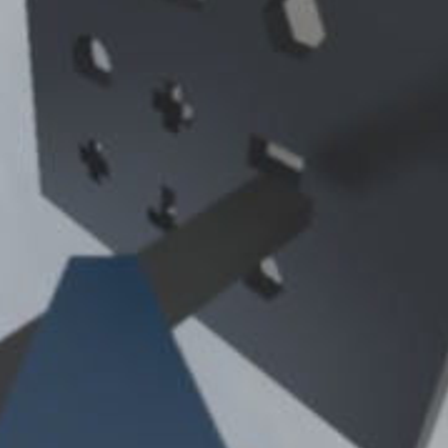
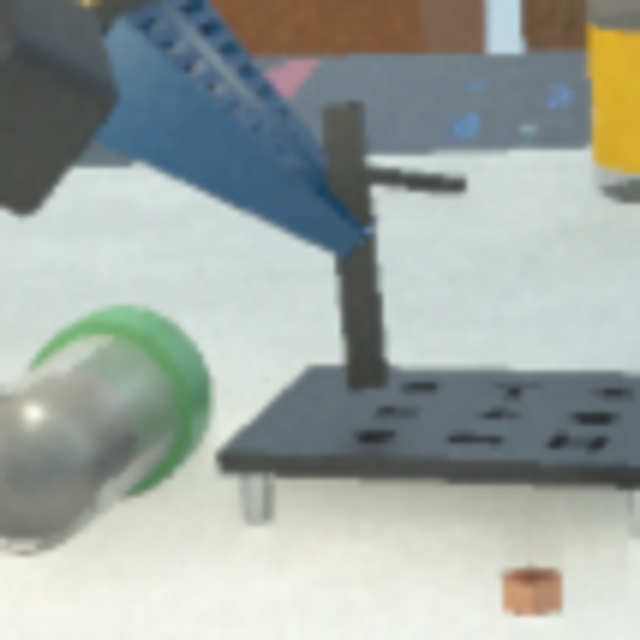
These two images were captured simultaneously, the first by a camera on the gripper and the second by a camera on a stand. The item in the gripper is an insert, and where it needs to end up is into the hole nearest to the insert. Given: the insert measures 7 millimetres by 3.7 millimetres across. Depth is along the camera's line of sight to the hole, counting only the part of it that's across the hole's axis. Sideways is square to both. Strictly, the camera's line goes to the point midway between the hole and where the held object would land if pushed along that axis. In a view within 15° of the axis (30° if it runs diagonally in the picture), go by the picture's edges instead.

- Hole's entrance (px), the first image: [273, 162]
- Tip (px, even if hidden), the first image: [287, 197]
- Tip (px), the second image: [368, 388]
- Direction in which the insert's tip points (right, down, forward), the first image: [0.74, -0.36, 0.58]
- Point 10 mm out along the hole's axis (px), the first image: [216, 193]
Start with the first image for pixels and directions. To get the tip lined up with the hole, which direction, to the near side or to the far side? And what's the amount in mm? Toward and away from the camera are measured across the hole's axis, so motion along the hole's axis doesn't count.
3.3 mm to the far side
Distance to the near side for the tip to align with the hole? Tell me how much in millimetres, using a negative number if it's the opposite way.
-3.3
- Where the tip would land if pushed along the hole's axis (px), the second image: [369, 410]
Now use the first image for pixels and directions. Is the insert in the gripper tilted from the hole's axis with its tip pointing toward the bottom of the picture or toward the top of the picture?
Up
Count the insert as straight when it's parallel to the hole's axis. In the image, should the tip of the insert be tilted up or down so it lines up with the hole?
down
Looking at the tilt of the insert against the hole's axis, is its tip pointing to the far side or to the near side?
Far side
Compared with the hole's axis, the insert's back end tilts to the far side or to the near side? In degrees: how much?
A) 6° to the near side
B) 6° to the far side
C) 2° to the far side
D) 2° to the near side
D
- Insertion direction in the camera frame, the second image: [0.04, 1.00, 0.04]
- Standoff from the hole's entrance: 4.0 mm
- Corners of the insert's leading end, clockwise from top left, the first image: [267, 176], [312, 199], [308, 218], [264, 195]
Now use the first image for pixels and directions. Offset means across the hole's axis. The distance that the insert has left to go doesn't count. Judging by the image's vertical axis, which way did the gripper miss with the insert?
Down
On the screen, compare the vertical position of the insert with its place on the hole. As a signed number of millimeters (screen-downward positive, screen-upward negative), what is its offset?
+4.3 mm
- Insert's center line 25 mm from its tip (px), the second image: [355, 251]
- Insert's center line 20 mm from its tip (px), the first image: [166, 281]
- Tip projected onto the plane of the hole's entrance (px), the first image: [309, 183]
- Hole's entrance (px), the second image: [398, 411]
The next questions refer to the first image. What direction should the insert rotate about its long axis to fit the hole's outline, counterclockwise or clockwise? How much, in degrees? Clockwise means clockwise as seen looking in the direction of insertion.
1° counterclockwise
